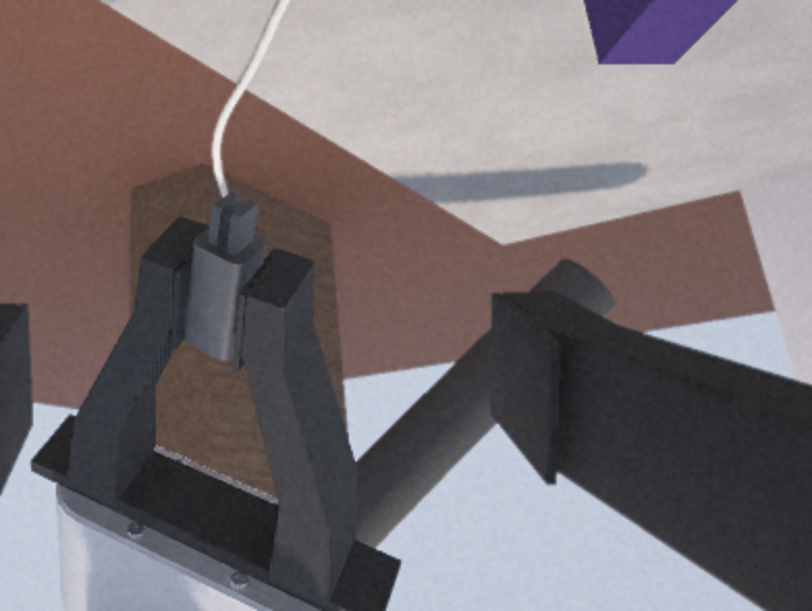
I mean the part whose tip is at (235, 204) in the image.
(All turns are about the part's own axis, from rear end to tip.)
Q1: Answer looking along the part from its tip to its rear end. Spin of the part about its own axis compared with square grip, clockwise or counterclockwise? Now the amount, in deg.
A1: clockwise, 8°
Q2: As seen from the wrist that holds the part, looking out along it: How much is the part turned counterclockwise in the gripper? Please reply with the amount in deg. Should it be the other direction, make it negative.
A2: 8
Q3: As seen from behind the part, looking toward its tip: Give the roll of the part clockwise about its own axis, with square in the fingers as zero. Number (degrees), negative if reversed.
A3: -8
